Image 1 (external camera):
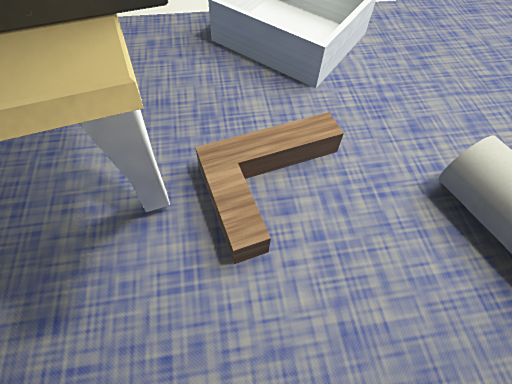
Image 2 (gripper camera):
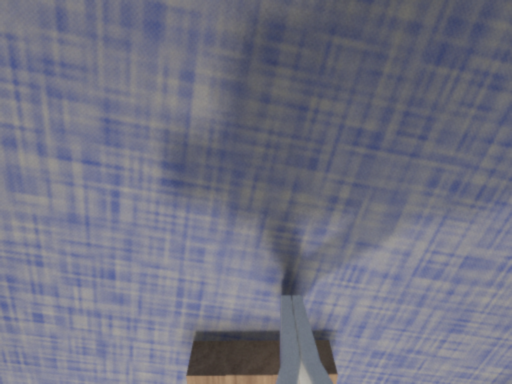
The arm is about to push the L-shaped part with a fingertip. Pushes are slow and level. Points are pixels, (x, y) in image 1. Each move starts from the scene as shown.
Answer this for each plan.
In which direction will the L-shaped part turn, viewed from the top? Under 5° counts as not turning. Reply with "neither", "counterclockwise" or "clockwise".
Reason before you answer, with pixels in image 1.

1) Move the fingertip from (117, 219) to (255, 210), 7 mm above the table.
Center of mass: (259, 170)
Looking along the push, its line passes 24 mm right of the center of mass.
Pushing on the right turns it counterclockwise.
Answer: counterclockwise

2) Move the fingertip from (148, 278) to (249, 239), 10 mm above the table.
Center of mass: (259, 170)
Looking along the push, its line passes 37 mm right of the center of mass.
Pushing on the right turns it counterclockwise.
Answer: counterclockwise

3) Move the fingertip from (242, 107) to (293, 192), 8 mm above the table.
Center of mass: (259, 170)
Looking along the push, its line passes 11 mm left of the center of mass.
Pushing on the left turns it clockwise.
Answer: clockwise
